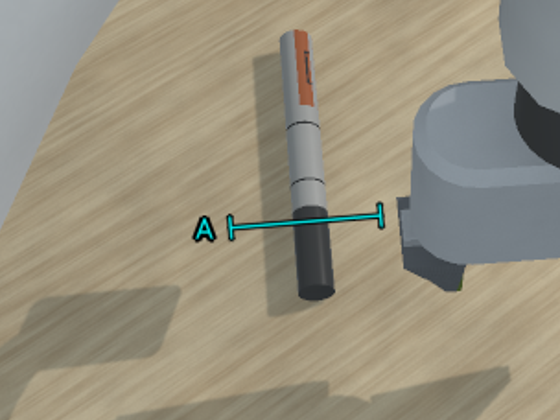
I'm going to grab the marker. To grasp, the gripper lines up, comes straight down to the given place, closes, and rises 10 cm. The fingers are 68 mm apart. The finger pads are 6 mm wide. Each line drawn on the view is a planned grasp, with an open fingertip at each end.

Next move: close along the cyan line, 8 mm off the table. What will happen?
It's held firmly, and lifts cleanly.
